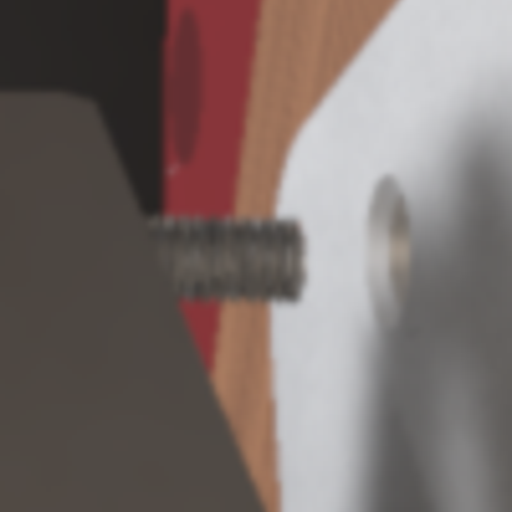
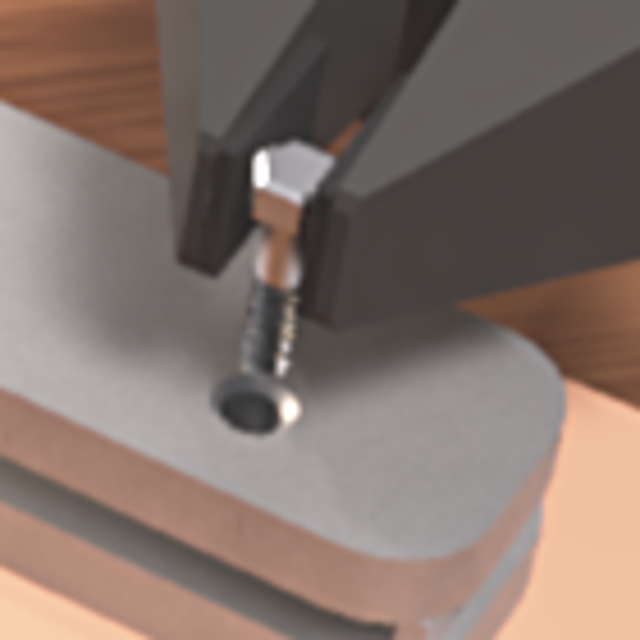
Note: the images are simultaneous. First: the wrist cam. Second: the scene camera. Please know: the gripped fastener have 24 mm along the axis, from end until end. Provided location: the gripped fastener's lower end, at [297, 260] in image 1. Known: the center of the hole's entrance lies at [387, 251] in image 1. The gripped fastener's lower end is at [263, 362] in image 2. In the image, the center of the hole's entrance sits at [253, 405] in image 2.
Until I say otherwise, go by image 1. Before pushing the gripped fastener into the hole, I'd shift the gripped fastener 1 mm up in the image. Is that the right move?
Yes. It's already straight, so go ahead.
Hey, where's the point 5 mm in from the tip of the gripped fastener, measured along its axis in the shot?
[205, 259]
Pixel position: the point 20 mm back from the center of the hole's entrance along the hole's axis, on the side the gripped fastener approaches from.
[22, 247]
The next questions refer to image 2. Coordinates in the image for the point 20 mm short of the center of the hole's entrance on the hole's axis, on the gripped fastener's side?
[283, 244]
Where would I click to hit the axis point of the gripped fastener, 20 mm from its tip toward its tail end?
[293, 200]
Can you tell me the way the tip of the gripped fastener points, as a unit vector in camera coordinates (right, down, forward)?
[-0.14, 0.89, 0.44]
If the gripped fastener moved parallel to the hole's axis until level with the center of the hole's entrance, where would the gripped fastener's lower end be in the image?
[255, 401]
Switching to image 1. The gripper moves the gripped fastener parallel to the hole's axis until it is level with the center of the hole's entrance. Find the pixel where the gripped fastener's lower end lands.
[388, 261]
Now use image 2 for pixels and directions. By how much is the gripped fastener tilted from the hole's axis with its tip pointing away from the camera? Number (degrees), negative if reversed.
0
